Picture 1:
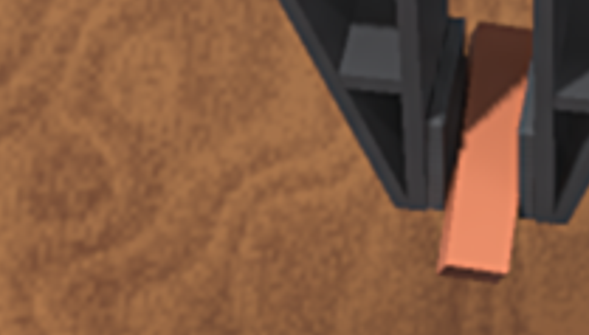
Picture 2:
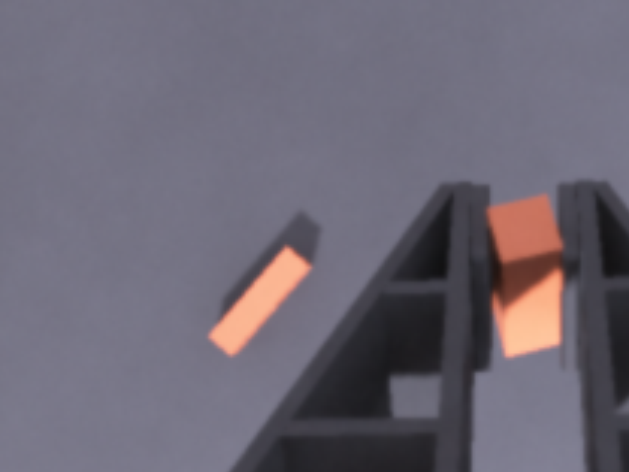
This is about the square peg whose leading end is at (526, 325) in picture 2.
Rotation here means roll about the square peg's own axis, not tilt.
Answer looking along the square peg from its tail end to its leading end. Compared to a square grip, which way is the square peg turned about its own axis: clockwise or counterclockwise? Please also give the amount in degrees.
Counterclockwise, 14°
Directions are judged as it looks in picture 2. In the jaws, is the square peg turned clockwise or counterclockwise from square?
Counterclockwise
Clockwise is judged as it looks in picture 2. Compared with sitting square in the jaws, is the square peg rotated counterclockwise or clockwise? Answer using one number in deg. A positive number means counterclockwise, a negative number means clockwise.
+14
